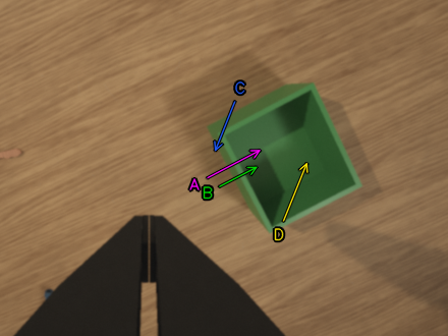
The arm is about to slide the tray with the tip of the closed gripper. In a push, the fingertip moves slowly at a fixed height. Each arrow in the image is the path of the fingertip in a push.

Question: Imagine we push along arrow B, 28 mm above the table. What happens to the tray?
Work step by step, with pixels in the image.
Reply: The push goes from (219, 186) to (256, 167).
In the image, it goes mostly right.
The center of mass is at (276, 152). Projected to the push's height, it's at (280, 154).
The push's line passes through the center of mass.
Pushing right, through the center of mass, slides it with almost no turn.
Answer: It slides along with almost no turn.
